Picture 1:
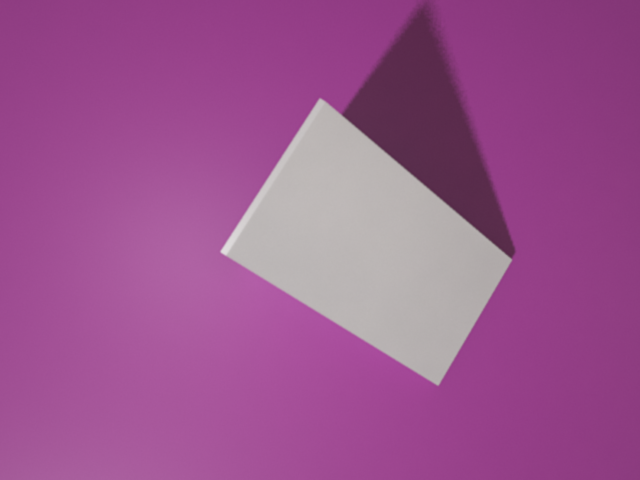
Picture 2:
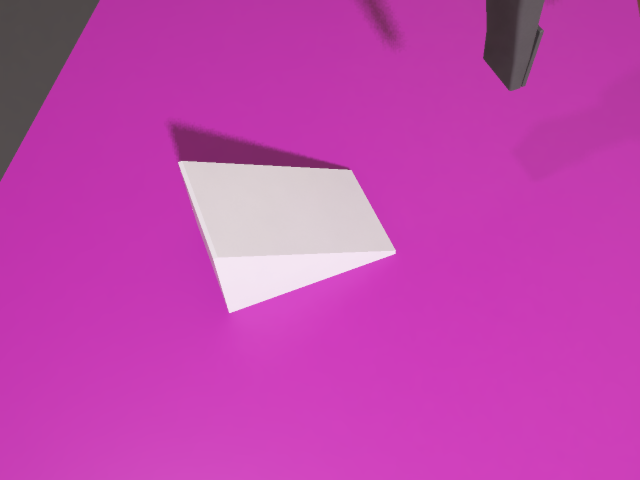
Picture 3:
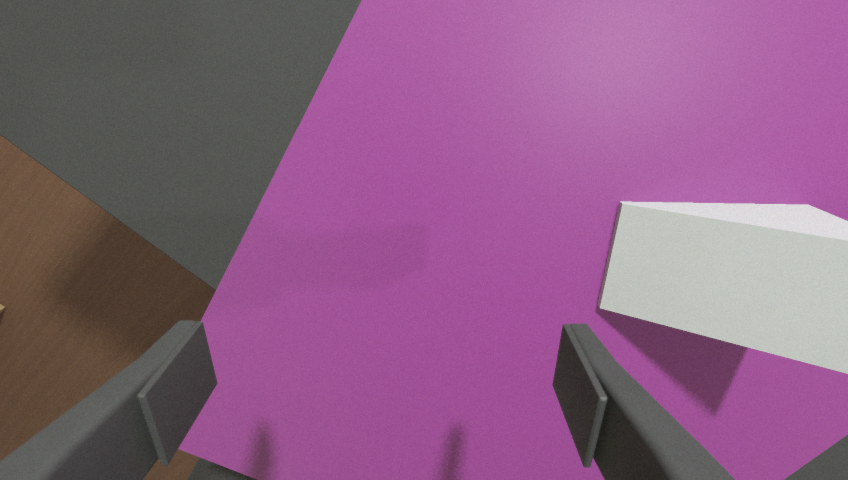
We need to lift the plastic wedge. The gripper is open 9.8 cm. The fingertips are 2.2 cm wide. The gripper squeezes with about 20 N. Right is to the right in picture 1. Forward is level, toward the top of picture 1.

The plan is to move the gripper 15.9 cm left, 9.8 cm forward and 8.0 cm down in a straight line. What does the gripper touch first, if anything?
The plastic wedge
